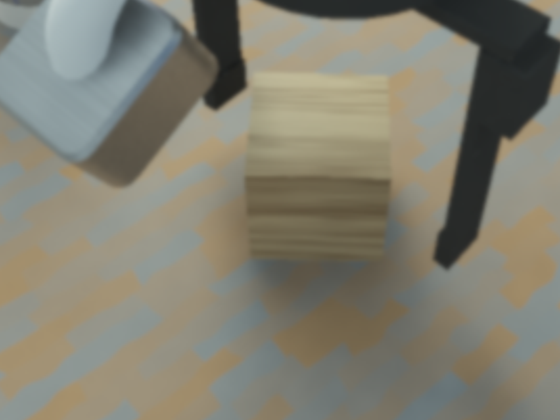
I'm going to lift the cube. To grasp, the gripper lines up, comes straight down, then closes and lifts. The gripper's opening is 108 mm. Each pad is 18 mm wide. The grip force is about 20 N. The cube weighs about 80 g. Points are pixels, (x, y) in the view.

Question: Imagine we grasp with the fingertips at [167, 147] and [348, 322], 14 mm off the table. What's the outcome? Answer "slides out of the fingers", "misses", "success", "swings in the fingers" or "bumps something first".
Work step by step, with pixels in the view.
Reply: Way in: clear.
The fingers overlap it by 37 mm from their tips.
They meet a corner or a slope.
That's too steep for friction to hold.
Answer: slides out of the fingers
